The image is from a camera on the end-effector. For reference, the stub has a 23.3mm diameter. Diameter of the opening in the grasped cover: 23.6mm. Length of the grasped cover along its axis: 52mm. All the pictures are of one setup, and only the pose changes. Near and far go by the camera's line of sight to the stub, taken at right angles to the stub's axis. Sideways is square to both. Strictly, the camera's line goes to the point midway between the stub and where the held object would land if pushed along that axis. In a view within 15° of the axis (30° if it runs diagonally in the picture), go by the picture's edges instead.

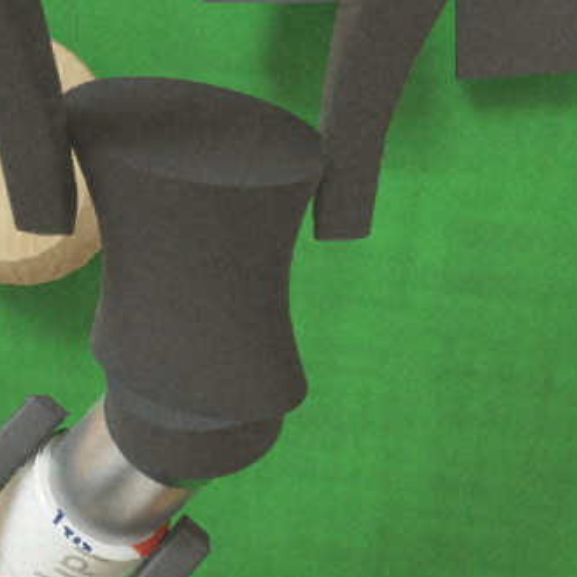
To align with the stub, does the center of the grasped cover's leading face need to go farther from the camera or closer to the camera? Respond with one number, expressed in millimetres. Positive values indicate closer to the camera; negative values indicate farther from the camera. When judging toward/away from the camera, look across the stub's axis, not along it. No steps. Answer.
-0.3
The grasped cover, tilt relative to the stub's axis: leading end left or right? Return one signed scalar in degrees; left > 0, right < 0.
-29
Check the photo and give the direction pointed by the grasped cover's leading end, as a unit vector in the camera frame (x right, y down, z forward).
[-0.02, 0.68, 0.74]

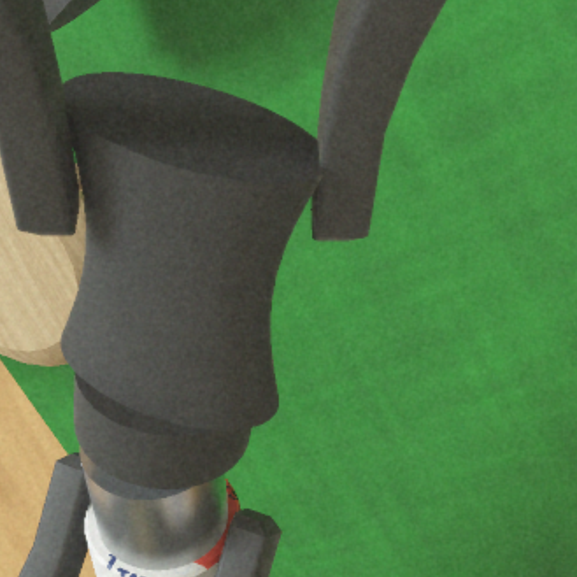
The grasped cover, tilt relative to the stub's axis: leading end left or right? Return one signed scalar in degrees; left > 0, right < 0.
10
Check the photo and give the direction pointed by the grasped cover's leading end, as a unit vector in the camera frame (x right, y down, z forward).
[-0.13, 0.72, 0.68]

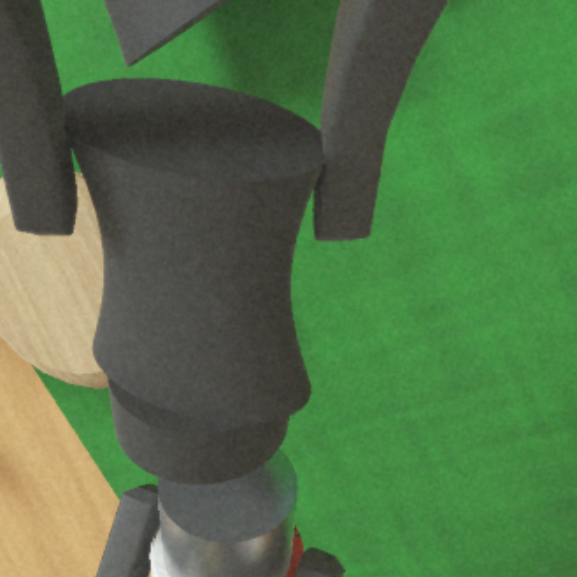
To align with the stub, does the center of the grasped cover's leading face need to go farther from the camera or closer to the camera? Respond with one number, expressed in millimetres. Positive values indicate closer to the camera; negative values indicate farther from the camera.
5.1
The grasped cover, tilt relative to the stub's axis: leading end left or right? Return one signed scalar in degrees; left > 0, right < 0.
-1
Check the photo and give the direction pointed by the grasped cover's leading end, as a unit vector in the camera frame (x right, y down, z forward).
[-0.01, 0.70, 0.71]

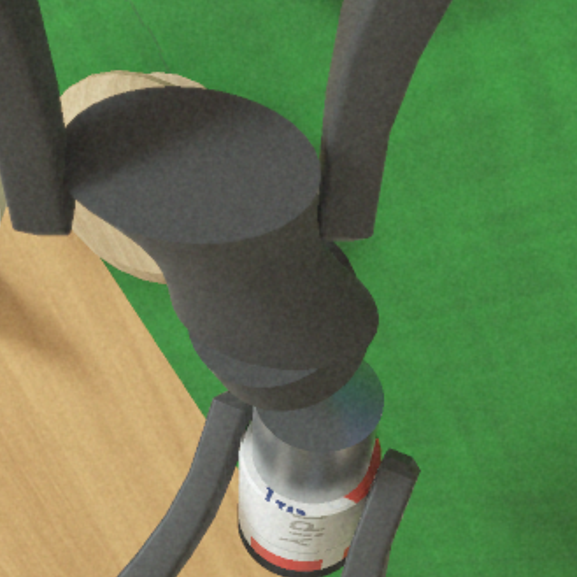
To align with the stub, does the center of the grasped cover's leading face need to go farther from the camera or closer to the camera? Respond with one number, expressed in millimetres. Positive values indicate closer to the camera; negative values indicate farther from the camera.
2.8
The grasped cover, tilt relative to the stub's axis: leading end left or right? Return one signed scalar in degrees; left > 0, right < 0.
-16
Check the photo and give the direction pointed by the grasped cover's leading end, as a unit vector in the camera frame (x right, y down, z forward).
[0.28, 0.33, 0.90]

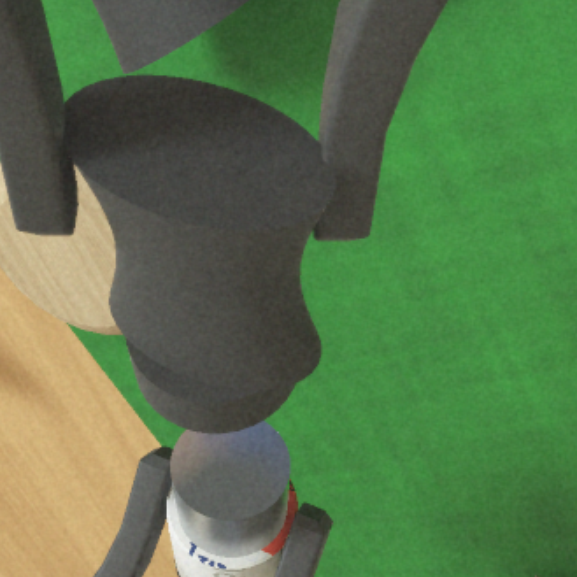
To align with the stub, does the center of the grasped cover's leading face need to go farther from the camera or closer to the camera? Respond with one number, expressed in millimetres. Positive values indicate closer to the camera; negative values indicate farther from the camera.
5.1
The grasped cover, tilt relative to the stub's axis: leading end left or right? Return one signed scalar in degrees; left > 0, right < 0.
-2
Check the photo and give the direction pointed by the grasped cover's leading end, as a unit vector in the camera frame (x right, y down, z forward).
[0.03, 0.45, 0.89]
